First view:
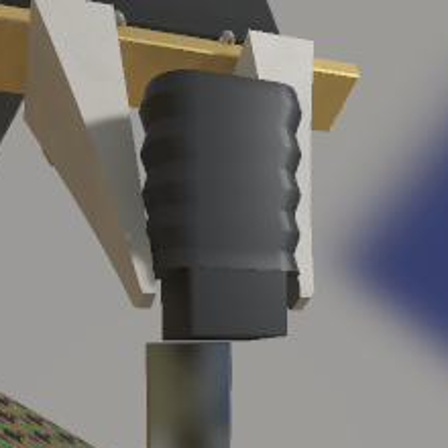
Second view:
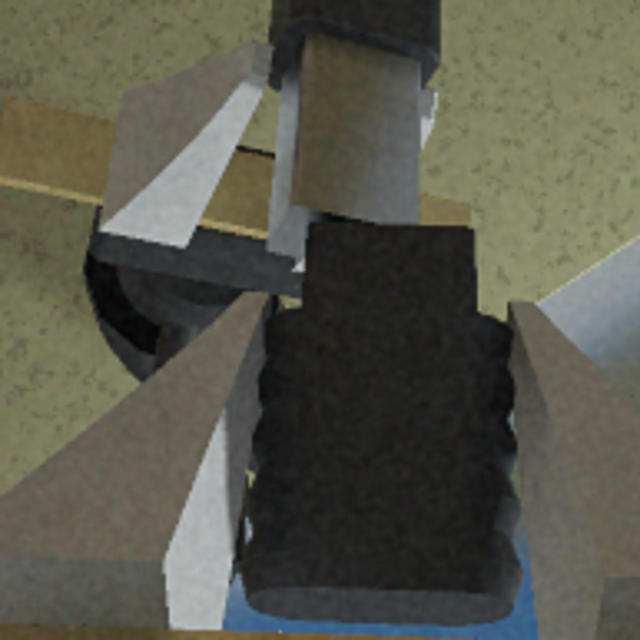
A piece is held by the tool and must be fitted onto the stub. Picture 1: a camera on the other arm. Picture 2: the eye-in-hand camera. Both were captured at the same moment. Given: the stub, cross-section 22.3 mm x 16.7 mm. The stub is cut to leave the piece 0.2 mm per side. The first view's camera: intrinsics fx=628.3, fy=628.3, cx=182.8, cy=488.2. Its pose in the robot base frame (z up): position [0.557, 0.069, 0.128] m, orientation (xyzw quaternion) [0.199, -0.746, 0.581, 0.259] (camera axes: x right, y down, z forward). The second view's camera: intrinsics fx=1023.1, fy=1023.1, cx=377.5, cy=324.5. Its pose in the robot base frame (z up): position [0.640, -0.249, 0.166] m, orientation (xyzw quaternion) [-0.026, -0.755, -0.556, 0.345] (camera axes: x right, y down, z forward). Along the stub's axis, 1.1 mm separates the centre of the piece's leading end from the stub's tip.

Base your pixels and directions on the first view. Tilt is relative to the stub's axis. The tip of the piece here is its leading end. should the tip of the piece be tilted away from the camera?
yes
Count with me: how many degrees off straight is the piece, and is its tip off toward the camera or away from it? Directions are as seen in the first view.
4 degrees, toward the camera.
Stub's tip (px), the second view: [341, 242]
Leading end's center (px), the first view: [222, 338]
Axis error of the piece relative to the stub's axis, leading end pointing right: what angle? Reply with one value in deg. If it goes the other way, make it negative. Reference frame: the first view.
1
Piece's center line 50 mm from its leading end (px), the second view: [381, 544]
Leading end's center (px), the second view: [390, 259]
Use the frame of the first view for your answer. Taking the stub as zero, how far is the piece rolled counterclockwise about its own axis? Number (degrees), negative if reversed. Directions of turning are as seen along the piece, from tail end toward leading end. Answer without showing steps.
20
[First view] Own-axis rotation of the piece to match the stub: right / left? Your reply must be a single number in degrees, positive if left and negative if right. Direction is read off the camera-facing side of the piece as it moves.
20
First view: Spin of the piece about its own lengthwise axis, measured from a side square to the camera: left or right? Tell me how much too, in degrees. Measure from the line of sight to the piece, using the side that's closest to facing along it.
Right, 23°
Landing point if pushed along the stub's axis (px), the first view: [222, 342]
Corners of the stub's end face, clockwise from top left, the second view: [291, 204], [421, 233], [385, 275], [264, 250]
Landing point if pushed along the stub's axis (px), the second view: [390, 253]
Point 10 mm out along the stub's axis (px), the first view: [189, 303]
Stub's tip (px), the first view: [188, 342]
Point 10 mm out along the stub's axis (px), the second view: [338, 295]
